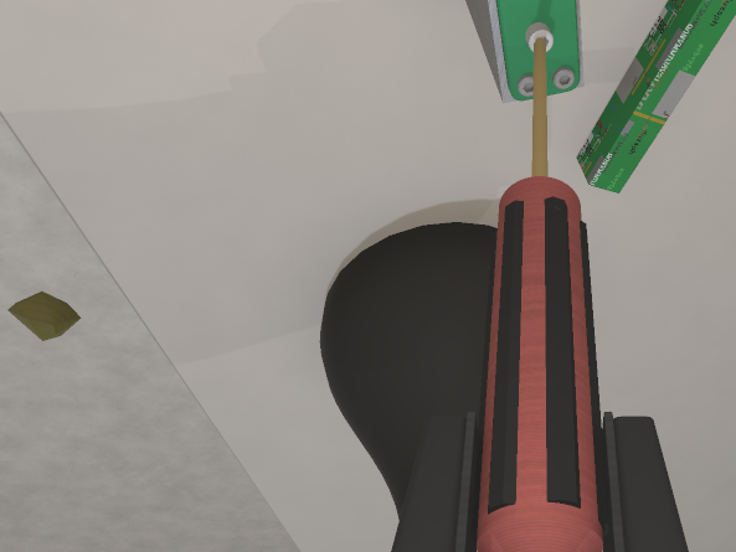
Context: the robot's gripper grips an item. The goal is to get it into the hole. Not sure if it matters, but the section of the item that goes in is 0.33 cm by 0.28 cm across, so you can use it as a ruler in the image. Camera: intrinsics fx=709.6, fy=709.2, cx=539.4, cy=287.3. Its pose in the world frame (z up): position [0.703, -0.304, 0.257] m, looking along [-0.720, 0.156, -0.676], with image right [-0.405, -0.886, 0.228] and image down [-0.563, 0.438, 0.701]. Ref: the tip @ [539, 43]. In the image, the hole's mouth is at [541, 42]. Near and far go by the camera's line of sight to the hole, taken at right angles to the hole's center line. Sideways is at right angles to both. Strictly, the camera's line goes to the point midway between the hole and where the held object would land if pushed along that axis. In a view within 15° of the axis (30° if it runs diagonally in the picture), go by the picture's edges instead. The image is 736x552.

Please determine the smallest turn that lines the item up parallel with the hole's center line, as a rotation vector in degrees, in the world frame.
[11, -7, 0]
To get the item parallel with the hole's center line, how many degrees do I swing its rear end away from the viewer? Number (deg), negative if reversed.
7
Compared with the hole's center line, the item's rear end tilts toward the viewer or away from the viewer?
toward
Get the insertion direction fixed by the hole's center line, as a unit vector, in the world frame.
[0.00, 0.00, -1.00]
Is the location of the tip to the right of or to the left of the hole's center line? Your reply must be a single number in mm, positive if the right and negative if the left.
-0.5
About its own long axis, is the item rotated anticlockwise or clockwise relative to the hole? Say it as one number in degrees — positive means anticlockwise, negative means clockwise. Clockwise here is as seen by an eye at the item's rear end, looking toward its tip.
-6
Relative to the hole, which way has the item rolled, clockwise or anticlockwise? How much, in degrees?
6 degrees clockwise
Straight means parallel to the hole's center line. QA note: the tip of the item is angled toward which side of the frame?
Right
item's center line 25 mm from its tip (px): [539, 90]
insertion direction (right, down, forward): [-0.23, -0.70, 0.68]
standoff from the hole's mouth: 1.5 mm
